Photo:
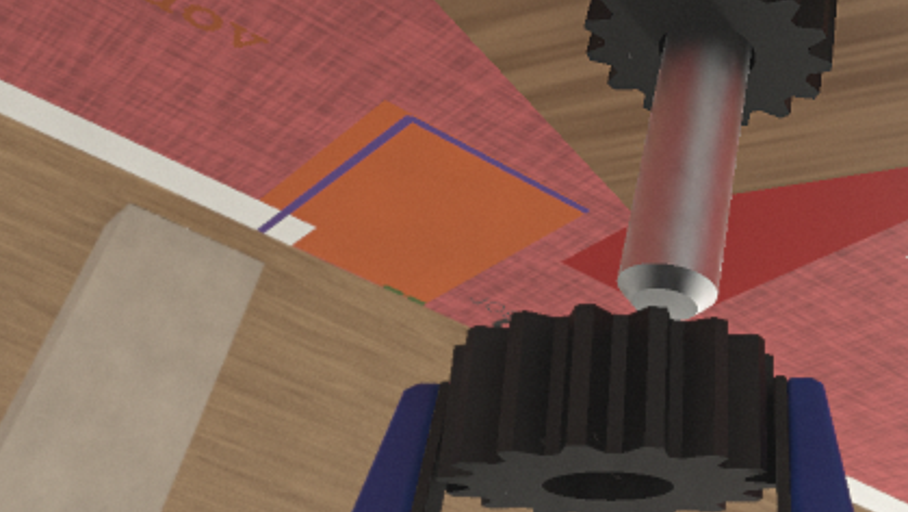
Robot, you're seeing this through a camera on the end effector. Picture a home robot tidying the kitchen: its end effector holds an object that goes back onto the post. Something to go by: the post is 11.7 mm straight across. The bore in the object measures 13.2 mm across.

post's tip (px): (664, 305)
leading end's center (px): (614, 357)
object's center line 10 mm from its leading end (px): (609, 457)
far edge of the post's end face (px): (661, 319)
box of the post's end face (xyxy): [631, 288, 697, 320]
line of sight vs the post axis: 64°
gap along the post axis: 9 mm
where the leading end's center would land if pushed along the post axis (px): (629, 279)

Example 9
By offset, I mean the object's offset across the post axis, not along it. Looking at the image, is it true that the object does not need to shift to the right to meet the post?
No

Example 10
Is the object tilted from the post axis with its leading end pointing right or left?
left

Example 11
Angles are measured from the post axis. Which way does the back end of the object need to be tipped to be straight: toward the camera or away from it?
The back end needs to be tipped toward the camera.

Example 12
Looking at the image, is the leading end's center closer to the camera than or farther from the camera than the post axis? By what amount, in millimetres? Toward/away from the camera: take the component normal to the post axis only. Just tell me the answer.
closer, 5 mm

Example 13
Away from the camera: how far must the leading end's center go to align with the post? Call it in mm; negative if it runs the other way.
5
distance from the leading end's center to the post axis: 6 mm
